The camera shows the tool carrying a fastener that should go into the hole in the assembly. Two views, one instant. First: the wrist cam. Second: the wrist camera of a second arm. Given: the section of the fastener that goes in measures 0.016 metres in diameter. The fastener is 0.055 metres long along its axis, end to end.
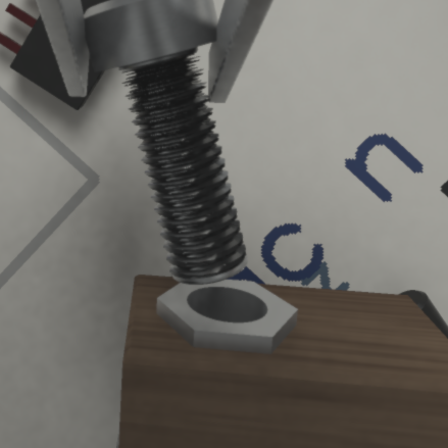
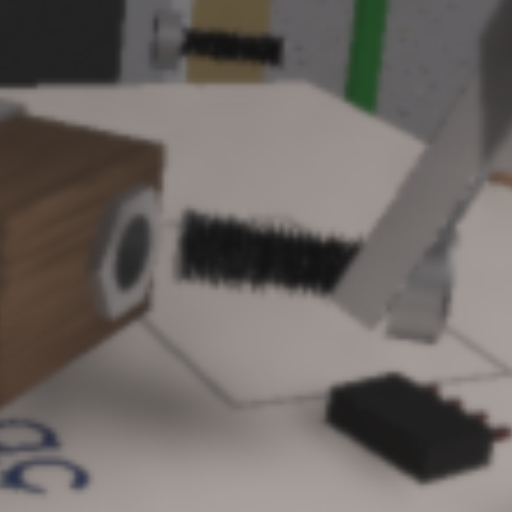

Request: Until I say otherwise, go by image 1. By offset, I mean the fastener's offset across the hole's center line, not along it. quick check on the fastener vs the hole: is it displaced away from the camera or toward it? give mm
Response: toward the camera, 3 mm
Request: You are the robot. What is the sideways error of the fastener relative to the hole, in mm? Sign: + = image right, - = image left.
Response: -4 mm
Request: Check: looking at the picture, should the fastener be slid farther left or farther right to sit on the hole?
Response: Farther right
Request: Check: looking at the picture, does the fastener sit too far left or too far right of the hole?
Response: Too far left
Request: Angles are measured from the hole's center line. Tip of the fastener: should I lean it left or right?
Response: Left.
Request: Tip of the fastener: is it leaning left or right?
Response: Right.
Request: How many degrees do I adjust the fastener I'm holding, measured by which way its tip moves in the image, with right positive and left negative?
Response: -17°
